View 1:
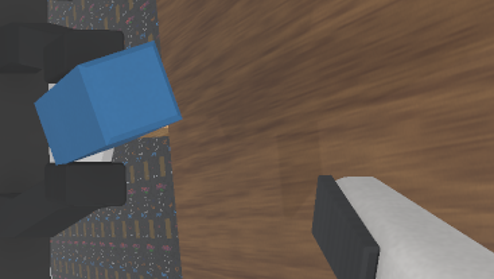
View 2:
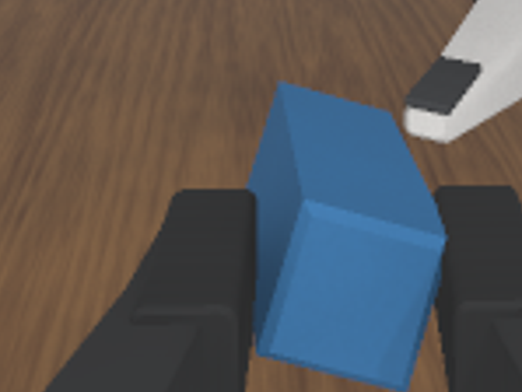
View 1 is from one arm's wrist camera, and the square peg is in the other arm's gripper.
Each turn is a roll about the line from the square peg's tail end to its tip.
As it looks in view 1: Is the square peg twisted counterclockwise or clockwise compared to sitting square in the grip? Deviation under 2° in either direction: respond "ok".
Counterclockwise
